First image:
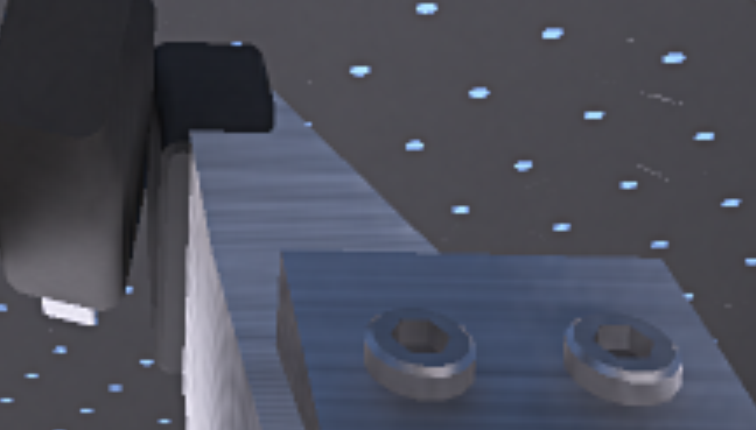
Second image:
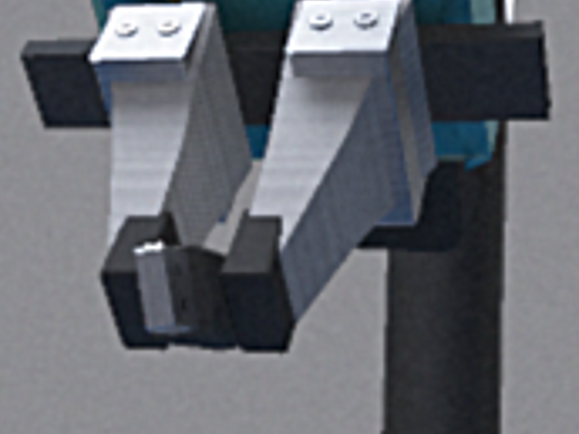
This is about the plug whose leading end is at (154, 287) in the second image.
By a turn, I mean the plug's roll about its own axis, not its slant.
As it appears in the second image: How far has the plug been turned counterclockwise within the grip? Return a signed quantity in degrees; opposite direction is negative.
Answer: +12

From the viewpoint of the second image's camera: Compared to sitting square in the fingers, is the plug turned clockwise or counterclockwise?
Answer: Counterclockwise

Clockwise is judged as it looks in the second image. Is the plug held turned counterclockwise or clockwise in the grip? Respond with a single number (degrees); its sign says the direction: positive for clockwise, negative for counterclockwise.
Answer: -12

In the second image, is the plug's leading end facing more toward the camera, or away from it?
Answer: Toward

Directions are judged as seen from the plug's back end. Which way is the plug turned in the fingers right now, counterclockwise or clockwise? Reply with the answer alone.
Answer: Clockwise
